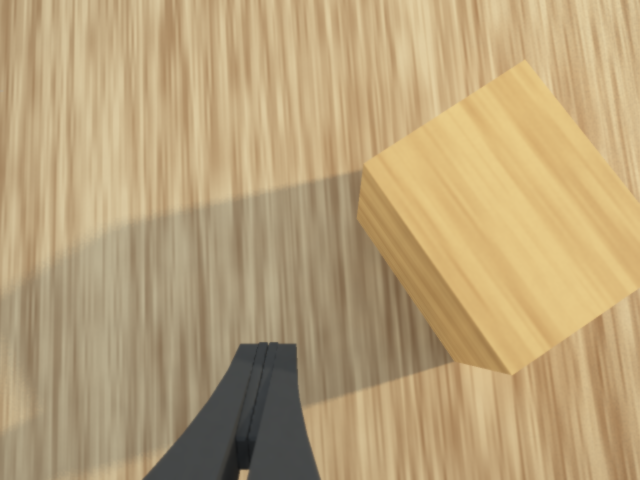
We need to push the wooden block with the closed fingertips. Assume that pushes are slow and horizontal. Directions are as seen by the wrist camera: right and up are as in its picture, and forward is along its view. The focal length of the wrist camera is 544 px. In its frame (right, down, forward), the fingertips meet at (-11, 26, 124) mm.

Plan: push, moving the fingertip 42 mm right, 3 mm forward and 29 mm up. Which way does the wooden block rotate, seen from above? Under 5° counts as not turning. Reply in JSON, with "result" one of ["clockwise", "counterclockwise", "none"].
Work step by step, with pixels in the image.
The push goes from (269, 355) to (449, 230).
In the image, it goes mostly right.
The center of mass is at (484, 234). Projected to the push's height, it's at (479, 237).
The push's line passes above the center of mass.
Pushing right, above the center of mass, turns it clockwise.
Answer: {"result": "clockwise"}
